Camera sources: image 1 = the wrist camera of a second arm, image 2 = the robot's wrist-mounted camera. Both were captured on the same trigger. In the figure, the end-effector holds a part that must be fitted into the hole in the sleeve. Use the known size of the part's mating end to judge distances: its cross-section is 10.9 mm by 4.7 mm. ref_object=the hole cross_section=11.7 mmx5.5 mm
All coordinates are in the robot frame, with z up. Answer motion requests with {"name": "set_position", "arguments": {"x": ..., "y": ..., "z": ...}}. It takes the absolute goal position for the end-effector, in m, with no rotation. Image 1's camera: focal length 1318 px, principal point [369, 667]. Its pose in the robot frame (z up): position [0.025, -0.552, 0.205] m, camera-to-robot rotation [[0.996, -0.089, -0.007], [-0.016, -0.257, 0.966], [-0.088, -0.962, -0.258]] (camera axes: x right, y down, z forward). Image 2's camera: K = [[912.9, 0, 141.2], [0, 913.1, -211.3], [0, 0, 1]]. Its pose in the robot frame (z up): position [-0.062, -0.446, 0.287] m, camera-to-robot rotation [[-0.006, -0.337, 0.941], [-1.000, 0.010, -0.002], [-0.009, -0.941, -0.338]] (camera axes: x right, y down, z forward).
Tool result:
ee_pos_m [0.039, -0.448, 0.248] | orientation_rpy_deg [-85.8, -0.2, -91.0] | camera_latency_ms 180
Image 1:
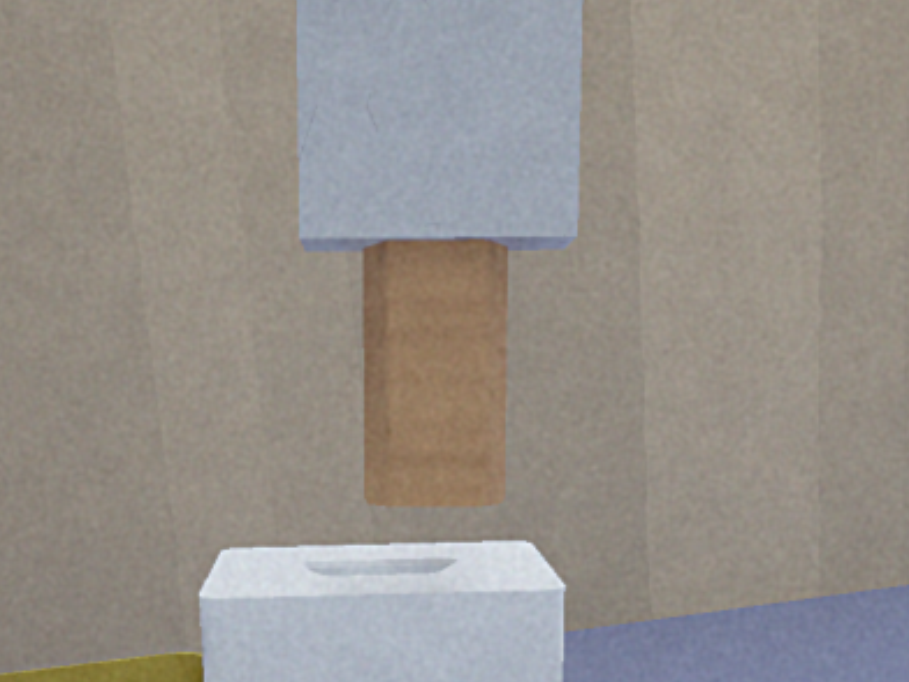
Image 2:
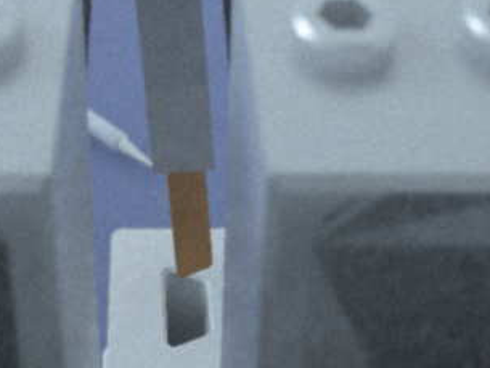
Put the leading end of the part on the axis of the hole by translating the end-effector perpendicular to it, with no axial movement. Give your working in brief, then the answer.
Now at [0.039, -0.448, 0.248]
Move by [-0.004, 0.001, 0.000]
x: 0.039 - 0.004 = 0.035
y: -0.448 + 0.001 = -0.447
z: 0.248 + 0.000 = 0.248
=> {"name": "set_position", "arguments": {"x": 0.035, "y": -0.447, "z": 0.248}}
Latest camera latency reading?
180 ms
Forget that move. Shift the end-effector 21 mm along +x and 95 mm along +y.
{"name": "set_position", "arguments": {"x": 0.060, "y": -0.353, "z": 0.248}}
